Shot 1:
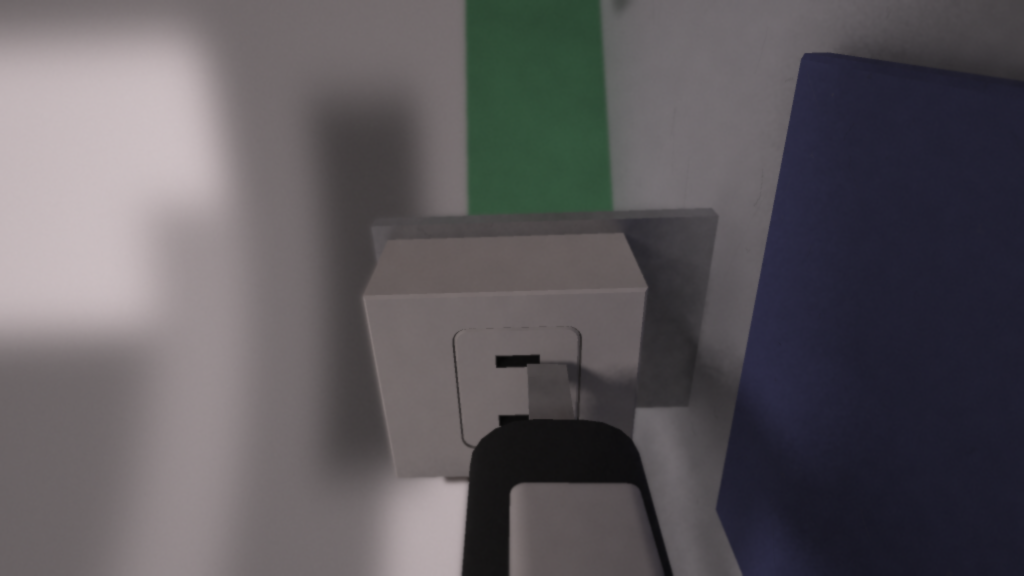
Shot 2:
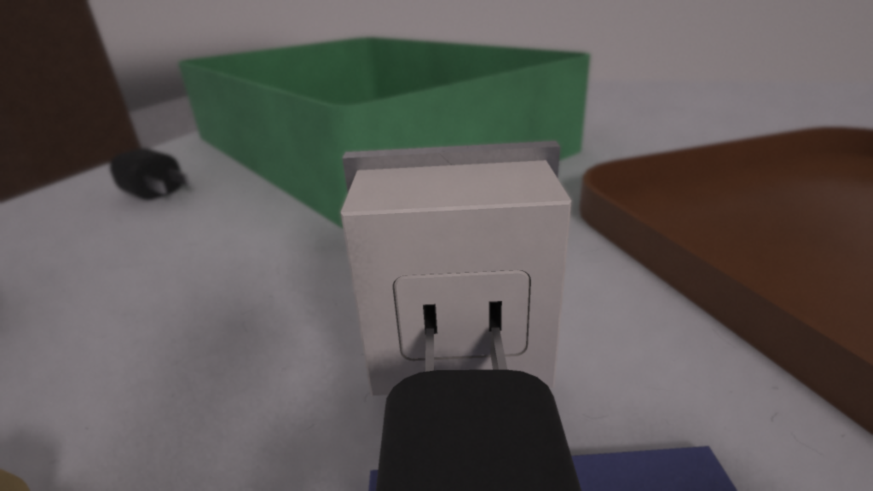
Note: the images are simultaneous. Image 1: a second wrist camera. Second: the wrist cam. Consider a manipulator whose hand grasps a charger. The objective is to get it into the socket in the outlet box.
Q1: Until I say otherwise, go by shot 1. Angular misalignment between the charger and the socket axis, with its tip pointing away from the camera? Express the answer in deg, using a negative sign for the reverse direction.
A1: 0

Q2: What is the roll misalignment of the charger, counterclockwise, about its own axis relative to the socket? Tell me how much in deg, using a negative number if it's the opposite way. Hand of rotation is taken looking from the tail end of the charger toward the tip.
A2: -3

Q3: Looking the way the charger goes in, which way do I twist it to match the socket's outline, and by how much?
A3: Counterclockwise, 3°

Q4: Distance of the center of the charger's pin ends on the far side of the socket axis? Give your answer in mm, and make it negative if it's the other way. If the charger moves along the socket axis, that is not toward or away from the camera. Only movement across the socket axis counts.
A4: 0

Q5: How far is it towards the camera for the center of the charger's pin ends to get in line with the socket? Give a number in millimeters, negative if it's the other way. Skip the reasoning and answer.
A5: 0
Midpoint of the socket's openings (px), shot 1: (518, 391)
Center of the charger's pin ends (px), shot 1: (544, 397)
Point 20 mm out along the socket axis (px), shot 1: (521, 485)
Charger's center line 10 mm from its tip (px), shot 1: (548, 439)
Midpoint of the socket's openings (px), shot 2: (462, 318)
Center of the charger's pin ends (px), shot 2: (462, 339)
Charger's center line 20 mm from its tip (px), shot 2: (469, 421)
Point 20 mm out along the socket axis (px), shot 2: (469, 395)
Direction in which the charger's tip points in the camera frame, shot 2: [-0.01, -0.48, 0.88]
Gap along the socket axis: 1 mm
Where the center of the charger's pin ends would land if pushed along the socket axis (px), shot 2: (461, 335)
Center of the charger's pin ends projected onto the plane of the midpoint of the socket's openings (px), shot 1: (544, 392)

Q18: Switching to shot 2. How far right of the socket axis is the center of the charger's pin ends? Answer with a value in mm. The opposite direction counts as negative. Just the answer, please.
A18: 0

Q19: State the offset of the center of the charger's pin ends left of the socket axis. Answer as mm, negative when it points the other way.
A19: 0
